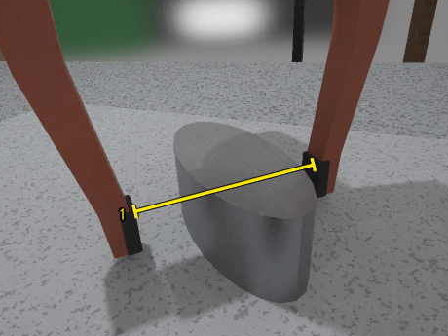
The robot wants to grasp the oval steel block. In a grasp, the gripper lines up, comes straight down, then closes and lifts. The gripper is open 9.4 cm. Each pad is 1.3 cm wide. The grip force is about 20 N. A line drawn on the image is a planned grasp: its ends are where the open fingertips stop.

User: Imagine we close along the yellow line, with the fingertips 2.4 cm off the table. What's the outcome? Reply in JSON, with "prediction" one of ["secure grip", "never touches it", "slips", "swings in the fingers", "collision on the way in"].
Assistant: {"prediction": "secure grip"}
